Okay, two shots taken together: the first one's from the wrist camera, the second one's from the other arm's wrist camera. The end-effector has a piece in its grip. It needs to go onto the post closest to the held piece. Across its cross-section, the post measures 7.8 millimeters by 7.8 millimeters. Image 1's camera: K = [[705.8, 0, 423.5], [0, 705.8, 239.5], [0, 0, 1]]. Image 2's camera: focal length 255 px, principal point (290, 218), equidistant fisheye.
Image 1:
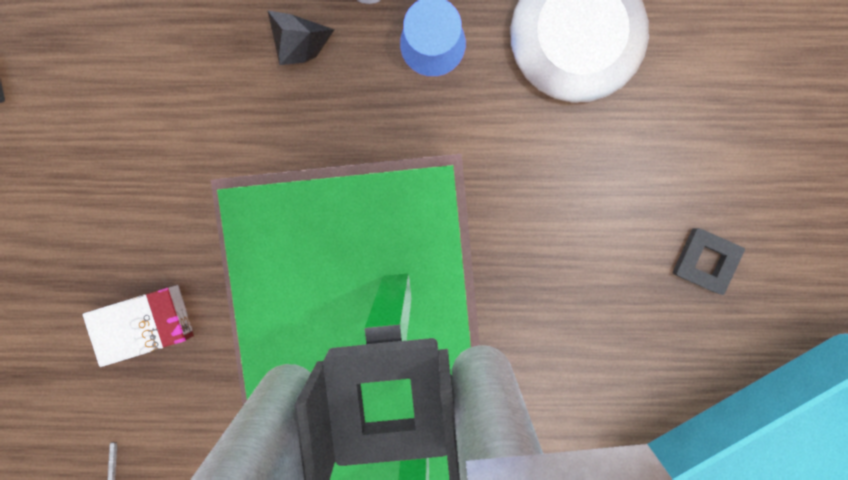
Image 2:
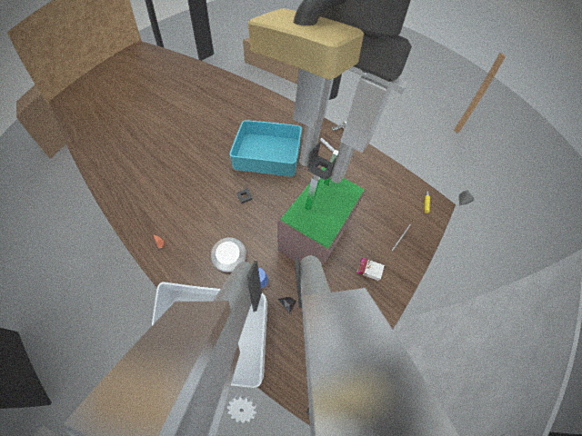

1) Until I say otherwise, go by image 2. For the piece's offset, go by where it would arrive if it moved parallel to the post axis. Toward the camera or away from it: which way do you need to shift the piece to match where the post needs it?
Toward

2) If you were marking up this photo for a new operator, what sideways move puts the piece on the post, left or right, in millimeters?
Left, 3.1 mm

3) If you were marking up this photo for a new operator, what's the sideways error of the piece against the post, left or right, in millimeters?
Right, 3.1 mm
